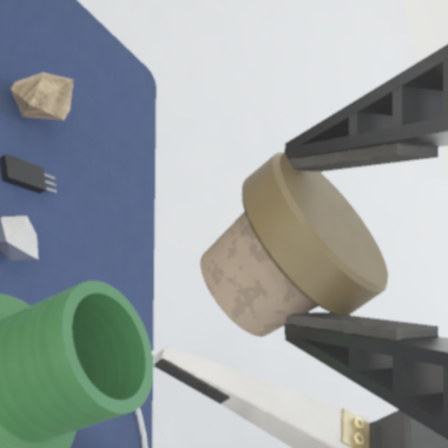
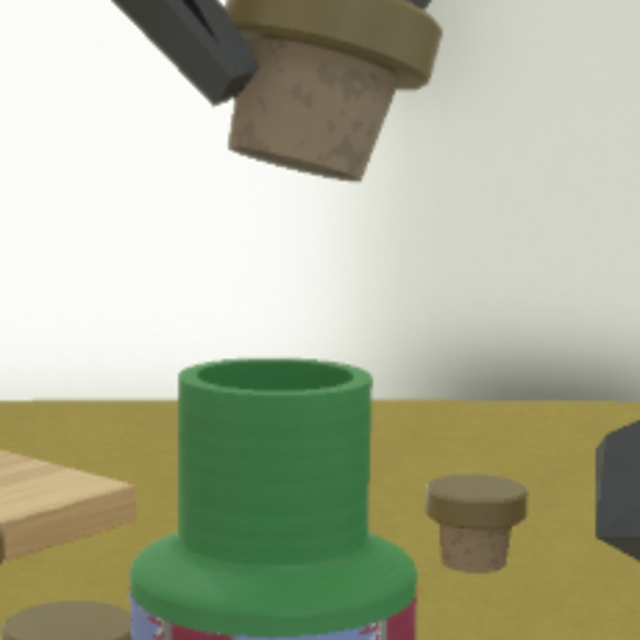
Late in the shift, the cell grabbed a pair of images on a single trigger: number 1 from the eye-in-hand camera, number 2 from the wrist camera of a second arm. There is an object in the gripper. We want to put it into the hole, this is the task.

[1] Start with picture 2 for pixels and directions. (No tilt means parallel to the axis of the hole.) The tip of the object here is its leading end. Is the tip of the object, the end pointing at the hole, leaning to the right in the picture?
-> No
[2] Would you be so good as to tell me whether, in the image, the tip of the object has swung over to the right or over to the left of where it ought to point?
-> It has swung 12° over to the left.
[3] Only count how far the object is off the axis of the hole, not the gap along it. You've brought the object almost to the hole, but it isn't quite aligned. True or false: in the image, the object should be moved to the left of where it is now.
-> True
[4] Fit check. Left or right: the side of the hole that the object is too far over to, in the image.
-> Right
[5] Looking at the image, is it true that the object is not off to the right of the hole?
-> No
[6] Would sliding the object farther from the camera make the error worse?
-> No
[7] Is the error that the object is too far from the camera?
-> No
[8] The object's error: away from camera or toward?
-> Toward the camera.
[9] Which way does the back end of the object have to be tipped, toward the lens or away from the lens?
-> Toward the lens
